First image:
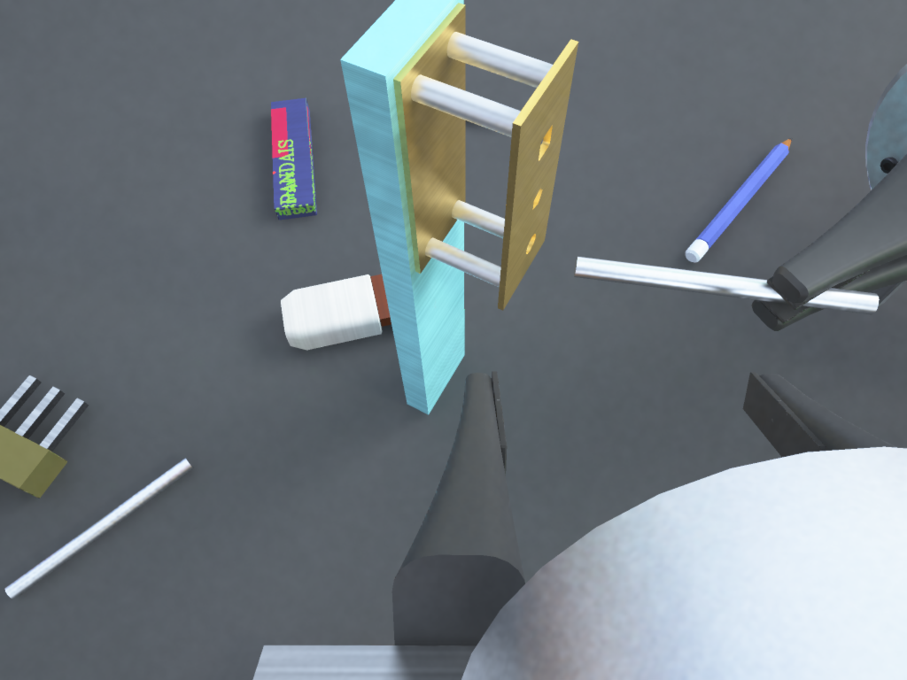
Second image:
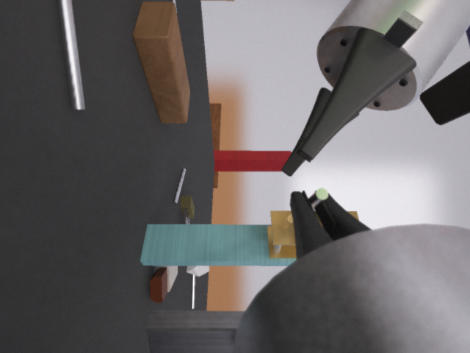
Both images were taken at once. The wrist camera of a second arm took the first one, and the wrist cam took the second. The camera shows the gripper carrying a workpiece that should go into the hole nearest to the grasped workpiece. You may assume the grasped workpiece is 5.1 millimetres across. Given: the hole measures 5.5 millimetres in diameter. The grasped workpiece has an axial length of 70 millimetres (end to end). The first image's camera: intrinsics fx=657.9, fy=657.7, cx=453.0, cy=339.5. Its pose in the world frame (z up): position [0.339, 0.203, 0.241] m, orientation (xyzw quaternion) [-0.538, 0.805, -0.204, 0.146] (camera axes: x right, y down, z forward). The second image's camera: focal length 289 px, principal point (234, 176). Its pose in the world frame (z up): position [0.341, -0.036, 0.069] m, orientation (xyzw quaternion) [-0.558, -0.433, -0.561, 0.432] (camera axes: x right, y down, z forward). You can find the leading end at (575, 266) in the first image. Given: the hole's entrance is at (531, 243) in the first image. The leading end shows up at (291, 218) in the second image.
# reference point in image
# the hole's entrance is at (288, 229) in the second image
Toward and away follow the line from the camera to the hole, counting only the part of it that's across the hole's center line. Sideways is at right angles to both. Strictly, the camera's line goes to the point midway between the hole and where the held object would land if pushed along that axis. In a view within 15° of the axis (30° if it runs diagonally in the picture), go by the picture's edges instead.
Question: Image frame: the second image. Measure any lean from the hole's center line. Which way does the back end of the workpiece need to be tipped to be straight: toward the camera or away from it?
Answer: The back end needs to be tipped away from the camera.
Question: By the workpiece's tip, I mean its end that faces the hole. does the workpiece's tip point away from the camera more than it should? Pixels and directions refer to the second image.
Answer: yes
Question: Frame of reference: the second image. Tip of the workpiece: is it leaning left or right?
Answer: Left.
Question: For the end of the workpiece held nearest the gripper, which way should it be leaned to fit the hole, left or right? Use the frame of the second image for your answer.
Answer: left
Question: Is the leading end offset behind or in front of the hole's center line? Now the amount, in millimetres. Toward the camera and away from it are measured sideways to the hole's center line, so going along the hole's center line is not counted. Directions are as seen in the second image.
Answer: behind, 1 mm
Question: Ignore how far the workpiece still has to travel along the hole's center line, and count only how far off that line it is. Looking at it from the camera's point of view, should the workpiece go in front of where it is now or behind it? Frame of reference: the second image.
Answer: front
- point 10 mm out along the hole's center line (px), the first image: (567, 258)
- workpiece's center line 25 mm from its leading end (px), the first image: (678, 279)
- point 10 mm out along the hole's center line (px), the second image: (290, 222)
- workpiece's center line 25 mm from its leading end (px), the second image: (299, 212)
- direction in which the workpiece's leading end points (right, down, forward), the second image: [0.00, 0.29, 0.96]
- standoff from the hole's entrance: 13 mm
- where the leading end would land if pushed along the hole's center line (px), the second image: (288, 227)
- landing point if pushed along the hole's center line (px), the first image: (528, 247)
